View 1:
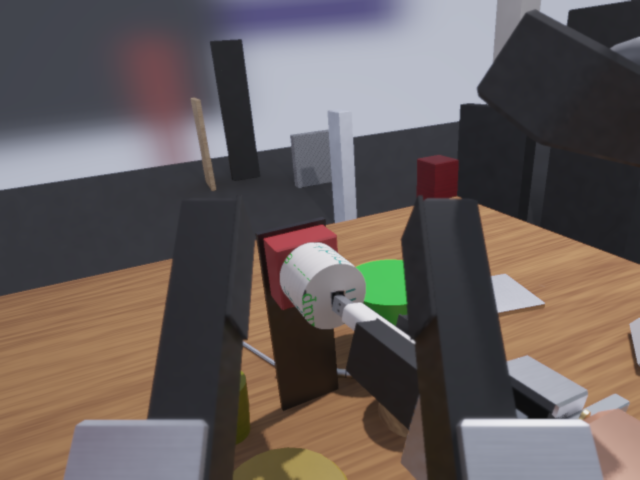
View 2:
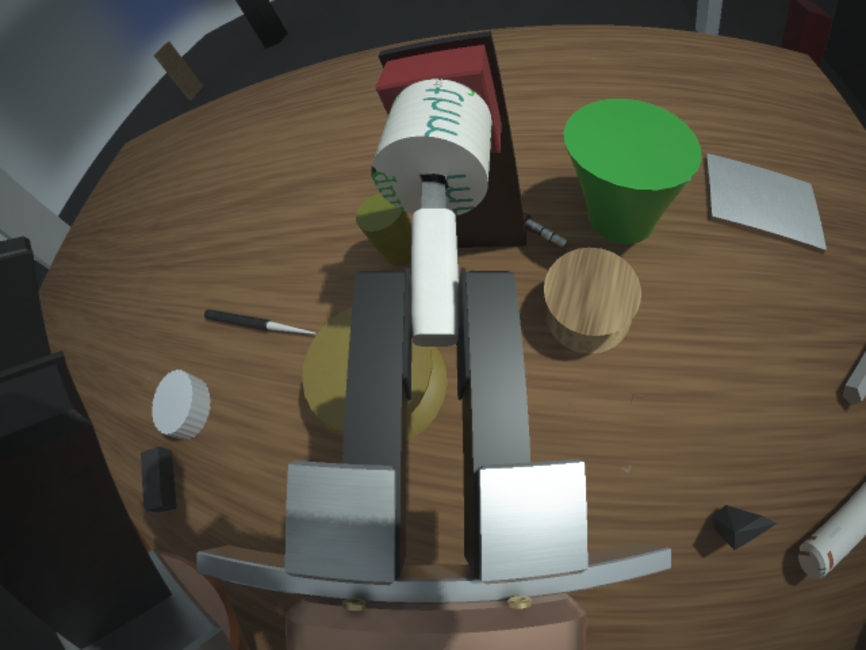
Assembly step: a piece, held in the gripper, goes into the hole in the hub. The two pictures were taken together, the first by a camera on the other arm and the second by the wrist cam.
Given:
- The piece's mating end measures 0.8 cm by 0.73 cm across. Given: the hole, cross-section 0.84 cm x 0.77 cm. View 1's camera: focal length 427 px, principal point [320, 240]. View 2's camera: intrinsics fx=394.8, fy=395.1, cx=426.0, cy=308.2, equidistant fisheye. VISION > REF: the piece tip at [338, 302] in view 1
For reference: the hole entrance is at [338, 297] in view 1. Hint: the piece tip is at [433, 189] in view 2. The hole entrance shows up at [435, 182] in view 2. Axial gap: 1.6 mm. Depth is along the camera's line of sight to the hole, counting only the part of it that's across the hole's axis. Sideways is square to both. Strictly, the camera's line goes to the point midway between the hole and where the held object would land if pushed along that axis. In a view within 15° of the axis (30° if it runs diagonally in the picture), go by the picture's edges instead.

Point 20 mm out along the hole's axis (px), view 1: [357, 315]
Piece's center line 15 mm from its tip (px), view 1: [355, 315]
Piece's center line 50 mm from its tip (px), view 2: [435, 335]
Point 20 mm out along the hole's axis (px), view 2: [426, 231]
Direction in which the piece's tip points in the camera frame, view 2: [0.00, -0.90, 0.43]
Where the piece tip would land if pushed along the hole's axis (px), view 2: [434, 186]
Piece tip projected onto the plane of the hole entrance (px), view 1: [336, 300]
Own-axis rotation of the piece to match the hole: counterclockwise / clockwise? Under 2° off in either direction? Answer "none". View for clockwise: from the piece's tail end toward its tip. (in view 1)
Counterclockwise
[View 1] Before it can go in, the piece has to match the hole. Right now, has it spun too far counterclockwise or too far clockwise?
clockwise
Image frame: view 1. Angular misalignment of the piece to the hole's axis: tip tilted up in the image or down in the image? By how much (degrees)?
Down, 5°
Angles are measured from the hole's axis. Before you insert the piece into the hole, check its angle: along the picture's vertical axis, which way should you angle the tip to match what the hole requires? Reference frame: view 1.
Up
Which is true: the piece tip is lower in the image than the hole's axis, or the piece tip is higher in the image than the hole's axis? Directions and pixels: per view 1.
Lower
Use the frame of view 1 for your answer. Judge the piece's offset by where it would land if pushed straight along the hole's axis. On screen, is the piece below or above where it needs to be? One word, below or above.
below
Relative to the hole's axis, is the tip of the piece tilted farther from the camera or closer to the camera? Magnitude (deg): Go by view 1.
Closer, 6°
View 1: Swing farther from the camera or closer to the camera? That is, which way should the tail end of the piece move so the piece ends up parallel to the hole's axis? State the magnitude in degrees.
Closer, 6°
